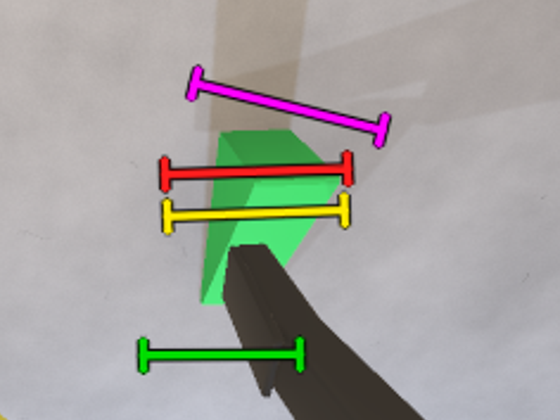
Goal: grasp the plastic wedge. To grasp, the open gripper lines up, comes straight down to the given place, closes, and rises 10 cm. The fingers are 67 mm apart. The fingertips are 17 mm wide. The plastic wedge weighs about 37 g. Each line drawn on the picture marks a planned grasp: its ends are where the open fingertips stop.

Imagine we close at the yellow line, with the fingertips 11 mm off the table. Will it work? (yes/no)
yes
